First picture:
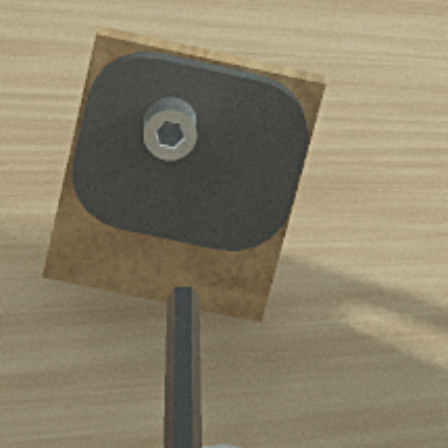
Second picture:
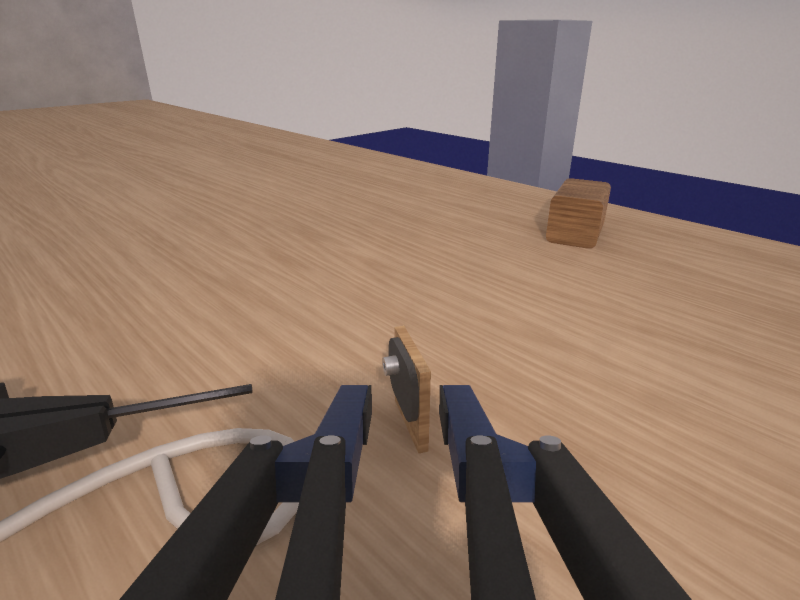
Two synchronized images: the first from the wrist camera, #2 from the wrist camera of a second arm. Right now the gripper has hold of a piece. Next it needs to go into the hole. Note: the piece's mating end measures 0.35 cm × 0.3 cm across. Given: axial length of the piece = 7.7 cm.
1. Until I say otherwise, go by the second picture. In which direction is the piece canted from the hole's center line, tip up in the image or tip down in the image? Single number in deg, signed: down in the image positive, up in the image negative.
0

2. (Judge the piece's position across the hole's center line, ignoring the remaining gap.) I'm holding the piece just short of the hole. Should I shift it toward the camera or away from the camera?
I should shift it away from the camera.

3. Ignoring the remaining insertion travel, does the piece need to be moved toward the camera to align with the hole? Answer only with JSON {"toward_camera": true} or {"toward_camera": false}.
{"toward_camera": false}

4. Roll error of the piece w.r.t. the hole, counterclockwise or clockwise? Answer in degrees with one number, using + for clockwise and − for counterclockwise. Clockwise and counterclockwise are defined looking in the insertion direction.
-13
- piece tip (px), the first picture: [183, 298]
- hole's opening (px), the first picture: [170, 135]
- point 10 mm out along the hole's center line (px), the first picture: [169, 162]
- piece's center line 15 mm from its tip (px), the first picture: [183, 370]
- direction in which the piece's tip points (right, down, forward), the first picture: [0.00, -0.30, 0.96]
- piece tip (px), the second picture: [252, 388]
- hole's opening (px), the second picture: [384, 366]
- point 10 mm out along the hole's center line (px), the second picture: [360, 370]
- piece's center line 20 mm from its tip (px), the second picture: [195, 398]
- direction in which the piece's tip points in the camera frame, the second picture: [0.96, -0.13, 0.26]
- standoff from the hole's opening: 51.4 mm
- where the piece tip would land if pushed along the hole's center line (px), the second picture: [385, 365]
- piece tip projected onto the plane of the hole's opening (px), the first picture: [183, 126]

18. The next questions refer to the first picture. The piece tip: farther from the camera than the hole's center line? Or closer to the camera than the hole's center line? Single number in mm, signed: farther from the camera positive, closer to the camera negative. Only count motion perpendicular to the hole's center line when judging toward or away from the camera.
-1.4

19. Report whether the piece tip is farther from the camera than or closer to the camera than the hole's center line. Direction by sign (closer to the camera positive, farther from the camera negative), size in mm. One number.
1.4
